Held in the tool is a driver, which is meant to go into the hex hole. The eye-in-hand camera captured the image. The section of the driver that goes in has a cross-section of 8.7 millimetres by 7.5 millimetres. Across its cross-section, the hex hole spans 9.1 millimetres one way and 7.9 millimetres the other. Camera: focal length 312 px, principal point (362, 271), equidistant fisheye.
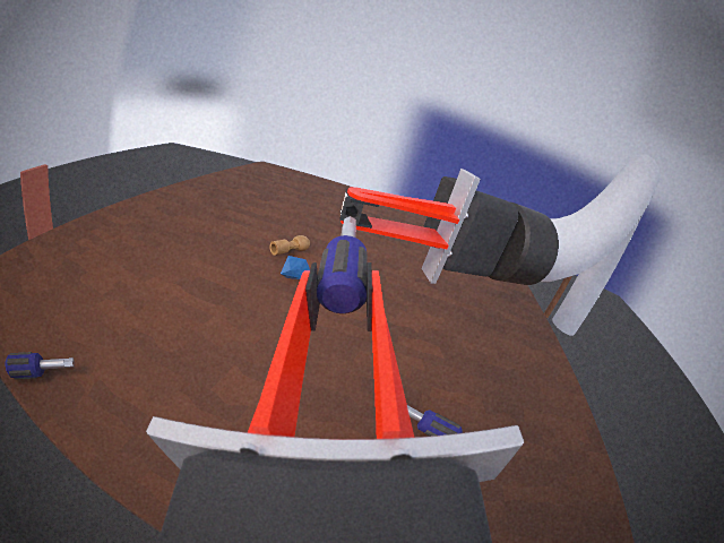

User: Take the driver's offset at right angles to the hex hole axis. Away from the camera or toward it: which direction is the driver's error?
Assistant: Away from the camera.

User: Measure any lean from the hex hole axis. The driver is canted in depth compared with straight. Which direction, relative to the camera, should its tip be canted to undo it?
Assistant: Away from the camera

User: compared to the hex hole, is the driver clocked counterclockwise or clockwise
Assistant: counterclockwise
